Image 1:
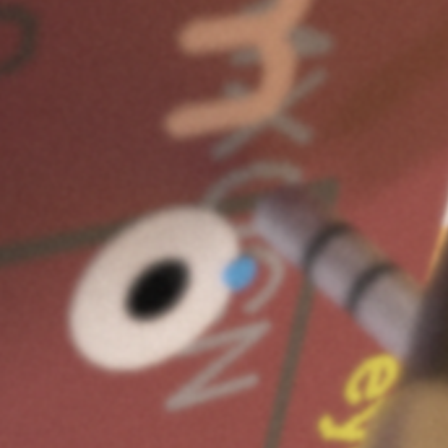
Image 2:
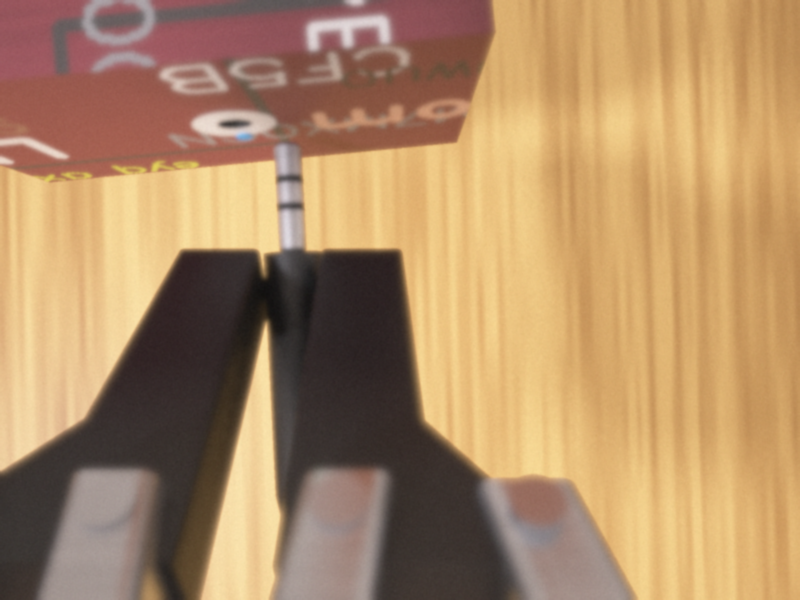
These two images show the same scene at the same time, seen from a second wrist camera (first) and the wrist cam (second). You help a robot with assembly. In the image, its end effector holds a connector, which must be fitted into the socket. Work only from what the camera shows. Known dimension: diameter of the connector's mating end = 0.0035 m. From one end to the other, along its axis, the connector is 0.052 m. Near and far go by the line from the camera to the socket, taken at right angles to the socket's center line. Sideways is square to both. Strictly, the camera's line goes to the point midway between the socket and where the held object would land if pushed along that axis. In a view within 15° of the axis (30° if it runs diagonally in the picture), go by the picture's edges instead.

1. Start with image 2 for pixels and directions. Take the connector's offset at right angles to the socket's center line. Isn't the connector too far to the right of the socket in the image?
Yes

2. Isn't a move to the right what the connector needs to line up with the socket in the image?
No

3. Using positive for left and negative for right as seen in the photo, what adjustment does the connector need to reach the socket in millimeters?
+6 mm

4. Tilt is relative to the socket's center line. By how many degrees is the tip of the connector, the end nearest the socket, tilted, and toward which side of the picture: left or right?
3° to the right

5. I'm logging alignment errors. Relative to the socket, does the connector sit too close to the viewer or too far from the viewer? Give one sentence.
It sits too far from the viewer.

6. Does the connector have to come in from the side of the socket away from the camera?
Yes

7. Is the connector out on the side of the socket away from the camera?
Yes
